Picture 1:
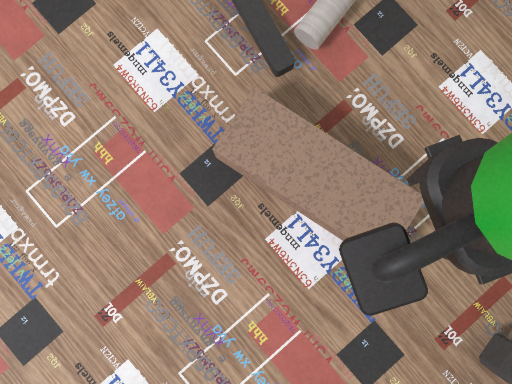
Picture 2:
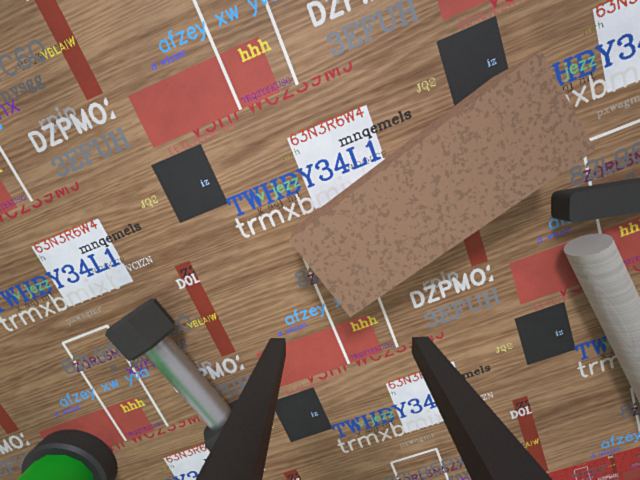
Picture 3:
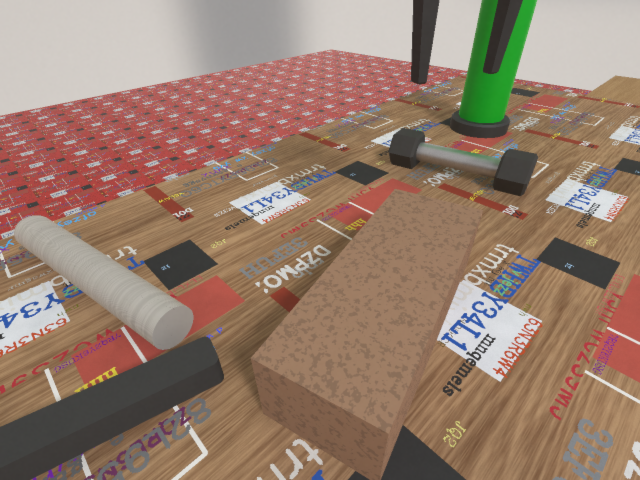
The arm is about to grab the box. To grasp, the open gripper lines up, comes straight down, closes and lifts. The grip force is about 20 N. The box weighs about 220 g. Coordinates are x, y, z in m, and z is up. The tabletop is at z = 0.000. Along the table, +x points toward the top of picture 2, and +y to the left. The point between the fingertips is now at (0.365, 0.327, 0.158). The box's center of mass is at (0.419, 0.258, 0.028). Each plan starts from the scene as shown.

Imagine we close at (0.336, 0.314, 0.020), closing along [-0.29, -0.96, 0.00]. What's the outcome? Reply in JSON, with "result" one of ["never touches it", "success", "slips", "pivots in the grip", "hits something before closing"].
{"result": "slips"}

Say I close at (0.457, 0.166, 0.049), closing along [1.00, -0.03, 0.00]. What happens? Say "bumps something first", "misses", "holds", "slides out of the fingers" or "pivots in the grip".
slides out of the fingers

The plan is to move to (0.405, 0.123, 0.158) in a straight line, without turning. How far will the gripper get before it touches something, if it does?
All the way

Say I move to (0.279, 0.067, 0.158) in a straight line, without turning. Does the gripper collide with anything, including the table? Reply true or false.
false

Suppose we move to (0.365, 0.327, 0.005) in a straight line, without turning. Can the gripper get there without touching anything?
No.

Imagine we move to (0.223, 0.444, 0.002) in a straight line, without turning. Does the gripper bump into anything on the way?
Yes

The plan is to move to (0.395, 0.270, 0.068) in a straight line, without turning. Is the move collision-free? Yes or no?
Yes
